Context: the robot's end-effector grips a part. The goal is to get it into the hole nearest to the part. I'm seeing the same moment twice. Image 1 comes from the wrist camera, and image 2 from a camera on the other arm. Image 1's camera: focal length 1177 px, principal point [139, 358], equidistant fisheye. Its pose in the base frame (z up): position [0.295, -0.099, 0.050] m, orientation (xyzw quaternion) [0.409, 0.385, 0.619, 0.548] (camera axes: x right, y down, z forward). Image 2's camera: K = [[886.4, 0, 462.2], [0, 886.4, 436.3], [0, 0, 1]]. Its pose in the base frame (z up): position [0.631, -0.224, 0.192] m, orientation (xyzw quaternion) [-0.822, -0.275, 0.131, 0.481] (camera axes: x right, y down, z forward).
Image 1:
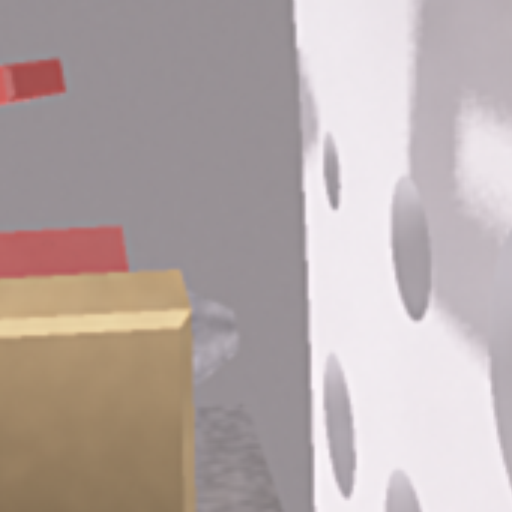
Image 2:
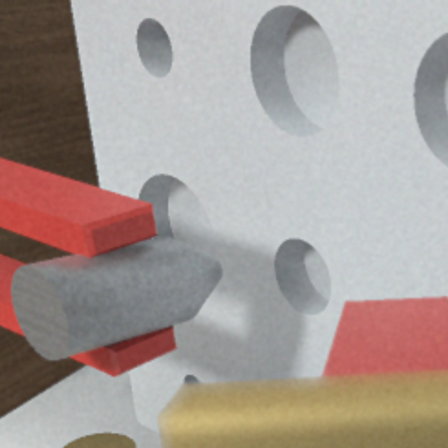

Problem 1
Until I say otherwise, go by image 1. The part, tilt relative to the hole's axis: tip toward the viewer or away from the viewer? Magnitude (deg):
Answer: 0°
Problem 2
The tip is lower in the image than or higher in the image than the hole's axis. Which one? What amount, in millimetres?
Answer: lower, 9.5 mm
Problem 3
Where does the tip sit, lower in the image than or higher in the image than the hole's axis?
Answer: lower
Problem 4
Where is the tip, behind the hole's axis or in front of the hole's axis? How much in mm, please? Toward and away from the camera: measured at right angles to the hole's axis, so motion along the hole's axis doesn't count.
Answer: in front, 0.7 mm
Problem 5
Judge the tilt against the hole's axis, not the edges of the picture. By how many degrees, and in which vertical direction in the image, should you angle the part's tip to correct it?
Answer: 3° down
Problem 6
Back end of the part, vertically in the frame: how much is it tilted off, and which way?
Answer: 3°, down
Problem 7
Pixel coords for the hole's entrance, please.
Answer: [409, 248]
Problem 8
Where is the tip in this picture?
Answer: [234, 330]
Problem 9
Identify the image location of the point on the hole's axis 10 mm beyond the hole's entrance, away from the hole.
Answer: [345, 254]
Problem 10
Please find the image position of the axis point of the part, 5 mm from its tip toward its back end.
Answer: [200, 335]
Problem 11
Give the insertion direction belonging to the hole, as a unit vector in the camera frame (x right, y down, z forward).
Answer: [0.99, -0.10, 0.03]
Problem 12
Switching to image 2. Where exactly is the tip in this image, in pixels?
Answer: [214, 269]
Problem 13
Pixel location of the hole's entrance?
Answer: [302, 277]
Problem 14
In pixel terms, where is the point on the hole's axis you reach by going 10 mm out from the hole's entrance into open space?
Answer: [276, 286]
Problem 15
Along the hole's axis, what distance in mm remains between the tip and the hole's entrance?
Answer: 27.7 mm
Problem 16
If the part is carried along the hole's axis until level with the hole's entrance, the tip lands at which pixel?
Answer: [291, 244]
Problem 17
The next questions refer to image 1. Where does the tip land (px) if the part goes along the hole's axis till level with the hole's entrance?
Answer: [417, 311]
